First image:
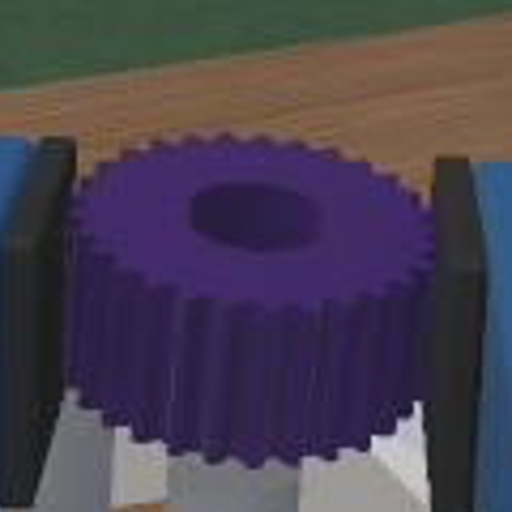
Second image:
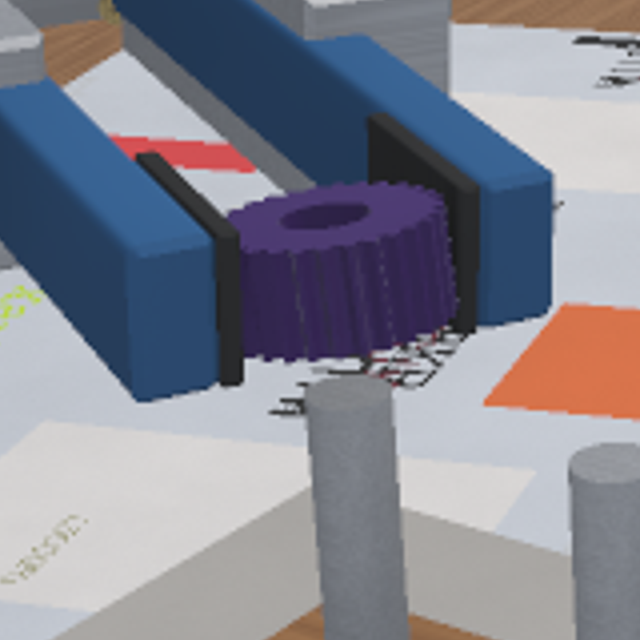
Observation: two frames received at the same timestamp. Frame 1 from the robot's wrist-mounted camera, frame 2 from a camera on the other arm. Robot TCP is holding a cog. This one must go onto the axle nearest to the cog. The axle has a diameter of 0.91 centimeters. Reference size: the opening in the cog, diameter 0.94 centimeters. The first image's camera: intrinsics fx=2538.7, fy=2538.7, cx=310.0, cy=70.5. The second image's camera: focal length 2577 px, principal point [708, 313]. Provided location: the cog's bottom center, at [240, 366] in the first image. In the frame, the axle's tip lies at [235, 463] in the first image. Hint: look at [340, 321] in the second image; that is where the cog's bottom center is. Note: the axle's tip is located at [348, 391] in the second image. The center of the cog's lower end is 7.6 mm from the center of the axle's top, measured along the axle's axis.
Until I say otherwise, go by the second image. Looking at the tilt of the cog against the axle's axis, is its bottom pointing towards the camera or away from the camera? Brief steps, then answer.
If it were straight, the cog would be seen about 68° from end-on
It's seen about 72° from end-on
Its rear end leans 72 - 68 = 4° away from the camera, so its bottom points towards the camera
Final answer: Towards
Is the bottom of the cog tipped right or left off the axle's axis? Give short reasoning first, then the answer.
Bottom at [340, 321]
10 mm back along its center line: [326, 228]
If it were straight, that would be at [333, 229]
The difference has a component of 6.5 px left
At about 9.97 px/mm, that's 6.5 / 9.97 = 0.7 mm
Its rear end leans asin(0.7 / 10) = 4° that way, so its bottom points right
Final answer: Right
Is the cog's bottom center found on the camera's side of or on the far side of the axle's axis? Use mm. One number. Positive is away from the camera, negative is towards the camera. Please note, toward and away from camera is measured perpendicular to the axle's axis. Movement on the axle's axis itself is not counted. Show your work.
The second image: bottom at [340, 321], axle at [348, 391]
The first image: bottom at [240, 366], axle at [235, 463]
Let g be the gap along the axis, d the offset away from the second image's camera, and s the offset to the right in the second image
s ≈ -0.2 mm
In the second image it looks 7.2 mm out along the axis: 0.92 g + 0.4 d = 7.2
In the first image it looks 6.4 mm out along the axis: 0.88 g - 0.43 d + 0.18 s = 6.4
Solving: g = 7.6 mm, d = 0.6 mm
Final answer: 0.6
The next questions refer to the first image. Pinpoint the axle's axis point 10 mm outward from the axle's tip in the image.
[244, 328]
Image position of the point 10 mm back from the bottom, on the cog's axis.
[254, 233]
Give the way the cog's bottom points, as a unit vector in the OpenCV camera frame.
[-0.10, 0.91, 0.41]
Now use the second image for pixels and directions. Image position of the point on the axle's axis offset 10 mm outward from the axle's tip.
[341, 301]
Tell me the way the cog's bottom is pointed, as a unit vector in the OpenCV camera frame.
[0.09, 0.94, 0.32]
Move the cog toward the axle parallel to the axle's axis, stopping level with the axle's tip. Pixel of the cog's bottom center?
[345, 389]
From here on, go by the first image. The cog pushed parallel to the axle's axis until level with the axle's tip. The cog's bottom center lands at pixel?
[233, 467]
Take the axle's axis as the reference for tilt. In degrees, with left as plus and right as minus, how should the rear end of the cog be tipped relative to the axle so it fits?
+2°
